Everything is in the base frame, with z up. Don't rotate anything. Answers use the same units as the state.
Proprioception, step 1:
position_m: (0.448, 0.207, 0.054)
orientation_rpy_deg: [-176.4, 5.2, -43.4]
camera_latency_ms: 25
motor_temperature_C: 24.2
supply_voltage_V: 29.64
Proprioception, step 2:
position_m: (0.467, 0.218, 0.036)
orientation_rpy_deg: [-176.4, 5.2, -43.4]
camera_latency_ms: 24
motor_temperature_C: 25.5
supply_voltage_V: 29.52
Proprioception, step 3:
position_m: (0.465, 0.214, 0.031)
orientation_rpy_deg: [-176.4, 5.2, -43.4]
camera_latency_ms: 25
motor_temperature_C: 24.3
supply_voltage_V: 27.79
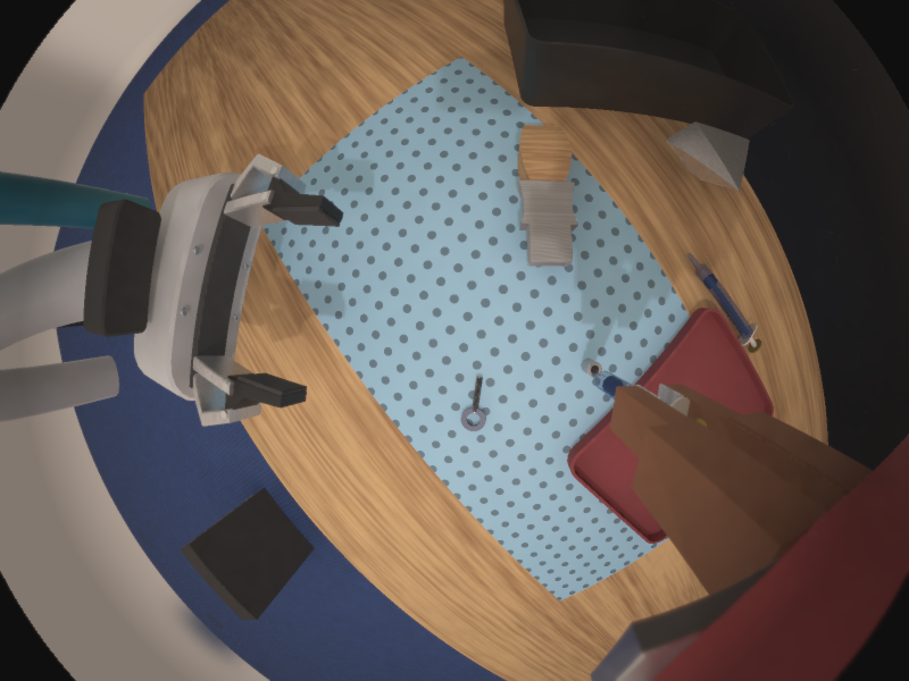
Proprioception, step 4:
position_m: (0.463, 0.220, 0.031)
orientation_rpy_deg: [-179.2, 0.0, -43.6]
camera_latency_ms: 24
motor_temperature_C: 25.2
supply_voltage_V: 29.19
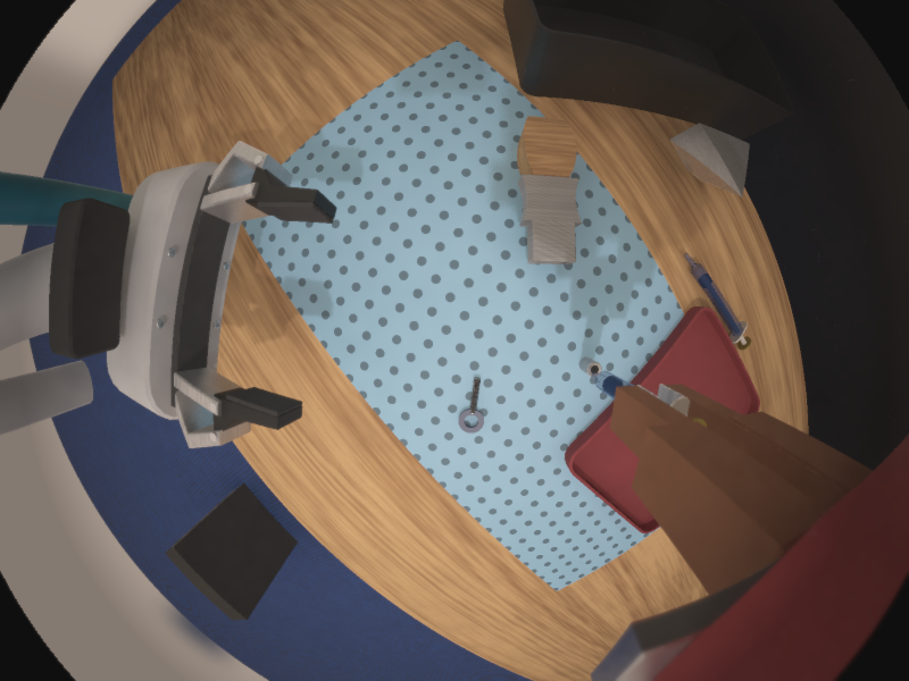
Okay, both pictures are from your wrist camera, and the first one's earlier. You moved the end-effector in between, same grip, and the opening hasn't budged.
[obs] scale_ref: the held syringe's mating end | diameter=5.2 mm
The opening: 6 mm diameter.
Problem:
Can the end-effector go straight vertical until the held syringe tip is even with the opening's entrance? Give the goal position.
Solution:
(0.463, 0.220, 0.029)

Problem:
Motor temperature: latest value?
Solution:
25.2 C

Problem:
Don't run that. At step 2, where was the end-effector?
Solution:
(0.467, 0.218, 0.036)

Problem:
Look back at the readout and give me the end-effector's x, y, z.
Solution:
(0.463, 0.220, 0.031)
